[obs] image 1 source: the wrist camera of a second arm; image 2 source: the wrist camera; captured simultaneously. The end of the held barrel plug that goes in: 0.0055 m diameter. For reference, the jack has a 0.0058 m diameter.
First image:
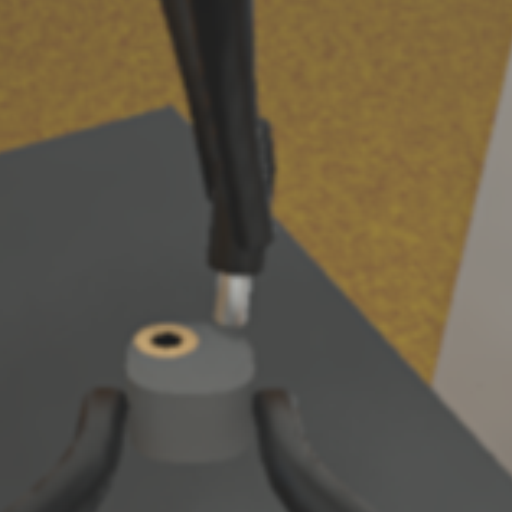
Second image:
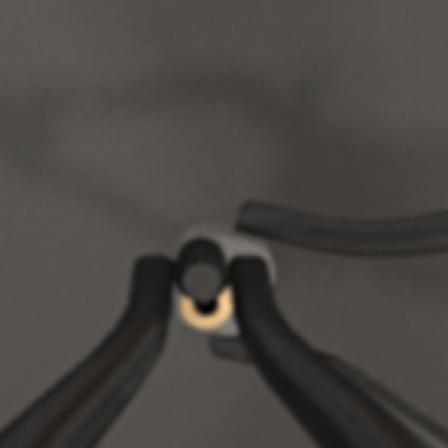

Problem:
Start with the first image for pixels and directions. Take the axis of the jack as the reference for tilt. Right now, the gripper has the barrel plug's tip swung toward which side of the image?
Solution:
Left
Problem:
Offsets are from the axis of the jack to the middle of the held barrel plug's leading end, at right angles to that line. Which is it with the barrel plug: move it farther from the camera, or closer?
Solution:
Move it closer to the camera, 3.5 mm.
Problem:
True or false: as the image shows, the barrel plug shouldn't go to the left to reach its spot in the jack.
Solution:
False
